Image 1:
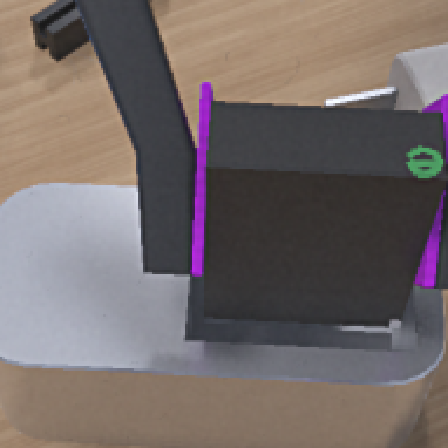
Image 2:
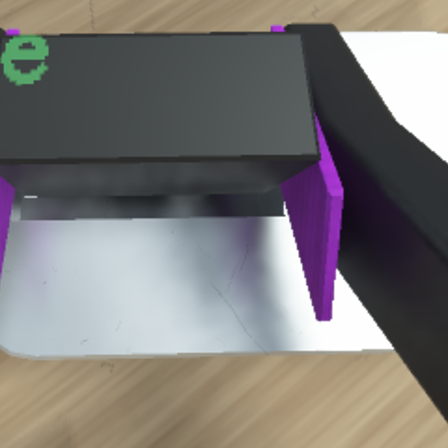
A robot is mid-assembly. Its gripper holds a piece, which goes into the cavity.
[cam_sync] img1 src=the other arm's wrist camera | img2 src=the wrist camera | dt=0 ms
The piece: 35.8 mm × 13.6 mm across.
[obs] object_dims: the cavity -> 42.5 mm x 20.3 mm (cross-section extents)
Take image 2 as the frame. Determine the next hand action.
It's lined up and straight, so slide it straight in.

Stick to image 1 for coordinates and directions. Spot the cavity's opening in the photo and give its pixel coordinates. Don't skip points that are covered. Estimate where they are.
(300, 301)

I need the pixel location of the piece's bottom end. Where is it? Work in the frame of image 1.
(301, 294)

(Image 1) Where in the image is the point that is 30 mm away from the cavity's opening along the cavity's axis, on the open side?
(318, 190)

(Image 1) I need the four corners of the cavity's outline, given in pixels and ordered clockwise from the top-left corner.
(191, 253), (412, 264), (416, 352), (184, 340)

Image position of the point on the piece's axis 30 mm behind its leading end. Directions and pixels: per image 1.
(319, 181)

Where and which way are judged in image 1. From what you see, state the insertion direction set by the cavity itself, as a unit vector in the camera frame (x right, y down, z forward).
[0.00, 0.46, 0.89]

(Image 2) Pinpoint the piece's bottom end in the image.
(143, 146)

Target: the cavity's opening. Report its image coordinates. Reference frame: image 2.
(142, 143)

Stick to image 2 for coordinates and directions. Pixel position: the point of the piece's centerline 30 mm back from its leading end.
(150, 109)

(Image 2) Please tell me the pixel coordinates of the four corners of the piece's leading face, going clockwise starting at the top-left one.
(34, 104), (250, 101), (259, 190), (29, 193)

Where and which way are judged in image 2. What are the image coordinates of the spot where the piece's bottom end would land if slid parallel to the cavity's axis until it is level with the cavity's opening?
(143, 147)

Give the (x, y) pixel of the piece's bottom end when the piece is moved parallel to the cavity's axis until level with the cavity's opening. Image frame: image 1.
(300, 299)
